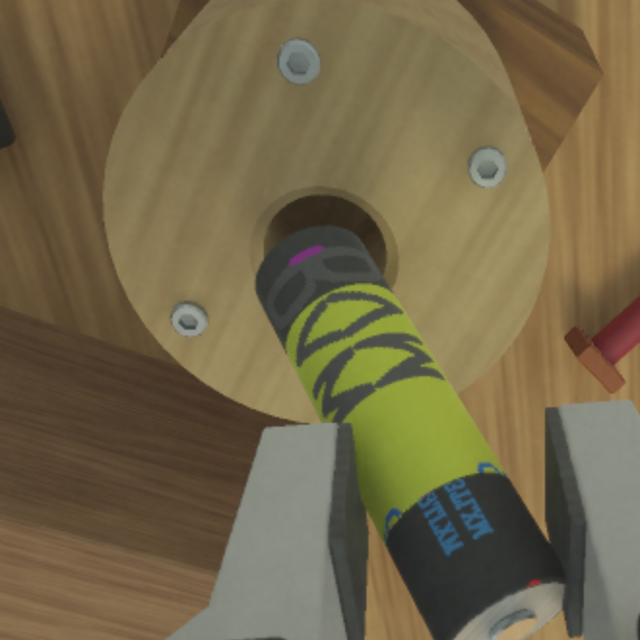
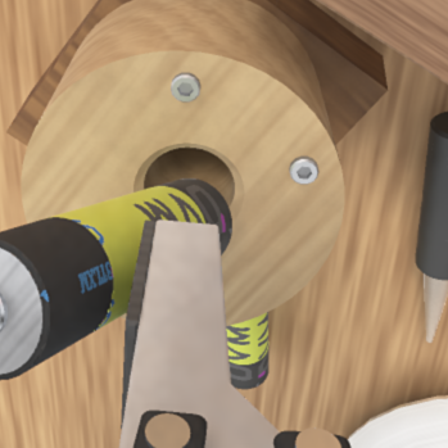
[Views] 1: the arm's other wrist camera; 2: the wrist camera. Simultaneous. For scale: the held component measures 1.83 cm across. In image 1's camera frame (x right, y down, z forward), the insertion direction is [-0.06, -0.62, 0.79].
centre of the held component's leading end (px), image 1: (311,272)
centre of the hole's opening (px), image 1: (324,259)
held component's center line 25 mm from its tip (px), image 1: (376,387)
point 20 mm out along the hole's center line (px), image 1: (316,317)
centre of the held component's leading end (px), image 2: (192,221)
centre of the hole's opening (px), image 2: (188,192)
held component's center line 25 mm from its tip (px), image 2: (135,246)
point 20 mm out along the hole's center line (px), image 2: (183,247)
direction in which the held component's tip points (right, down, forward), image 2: [0.41, 0.01, 0.91]
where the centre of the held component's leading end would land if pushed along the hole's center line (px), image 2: (194,199)
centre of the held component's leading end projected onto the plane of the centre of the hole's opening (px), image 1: (315,250)
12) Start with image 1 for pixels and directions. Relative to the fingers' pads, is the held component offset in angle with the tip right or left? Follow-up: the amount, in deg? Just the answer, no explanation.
22 degrees left
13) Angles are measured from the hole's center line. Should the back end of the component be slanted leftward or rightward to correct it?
It should be slanted leftward.
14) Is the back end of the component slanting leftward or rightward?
It slants rightward.
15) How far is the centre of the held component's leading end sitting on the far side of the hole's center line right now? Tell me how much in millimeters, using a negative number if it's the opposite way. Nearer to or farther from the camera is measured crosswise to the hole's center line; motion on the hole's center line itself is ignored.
-1
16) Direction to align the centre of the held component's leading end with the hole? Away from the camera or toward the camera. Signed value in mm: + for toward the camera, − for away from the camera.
-1
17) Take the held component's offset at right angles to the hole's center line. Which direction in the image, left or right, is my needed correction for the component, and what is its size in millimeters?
Right, 2 mm
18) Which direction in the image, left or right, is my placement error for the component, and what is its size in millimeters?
Left, 2 mm
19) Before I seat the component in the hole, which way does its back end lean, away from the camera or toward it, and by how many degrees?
Away from the camera, by 13 degrees.
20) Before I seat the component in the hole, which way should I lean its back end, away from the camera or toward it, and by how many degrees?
Toward the camera, by 13 degrees.
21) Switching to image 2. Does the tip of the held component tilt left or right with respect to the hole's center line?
right
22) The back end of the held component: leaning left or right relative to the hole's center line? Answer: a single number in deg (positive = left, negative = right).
23
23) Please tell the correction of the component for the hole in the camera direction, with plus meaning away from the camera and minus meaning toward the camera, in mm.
-2 mm
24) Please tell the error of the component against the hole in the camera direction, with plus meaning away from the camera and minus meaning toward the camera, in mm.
+2 mm
